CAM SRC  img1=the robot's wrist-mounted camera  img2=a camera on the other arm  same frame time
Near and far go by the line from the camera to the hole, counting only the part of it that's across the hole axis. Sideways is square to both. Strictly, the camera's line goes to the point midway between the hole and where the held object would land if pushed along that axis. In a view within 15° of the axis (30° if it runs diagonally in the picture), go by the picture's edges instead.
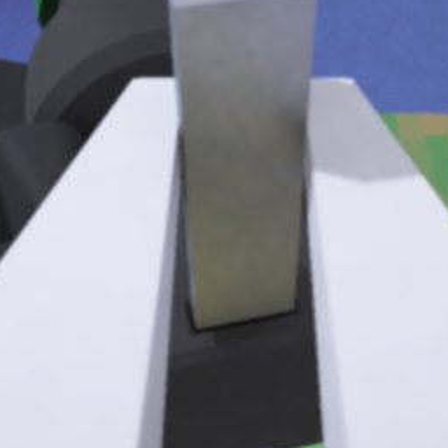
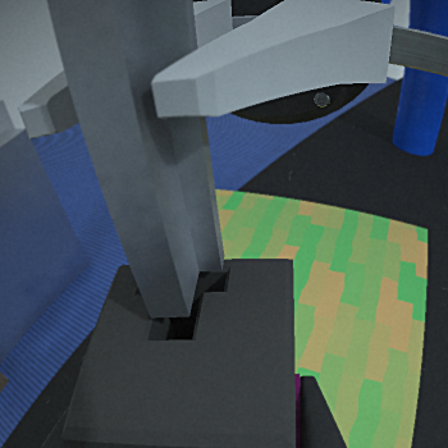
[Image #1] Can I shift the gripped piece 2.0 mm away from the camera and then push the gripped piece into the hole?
Yes. It's already straight, so go ahead.
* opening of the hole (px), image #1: (234, 279)
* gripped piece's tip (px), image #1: (234, 279)
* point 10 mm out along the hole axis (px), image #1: (234, 243)
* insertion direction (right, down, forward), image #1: [0.00, 0.75, 0.66]
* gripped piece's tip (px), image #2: (178, 285)
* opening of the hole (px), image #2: (177, 301)
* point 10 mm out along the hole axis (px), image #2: (165, 263)
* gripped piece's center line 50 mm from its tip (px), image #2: (113, 16)
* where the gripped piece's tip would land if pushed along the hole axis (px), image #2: (180, 294)
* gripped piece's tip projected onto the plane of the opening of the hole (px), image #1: (235, 288)

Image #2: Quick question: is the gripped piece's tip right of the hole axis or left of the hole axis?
right
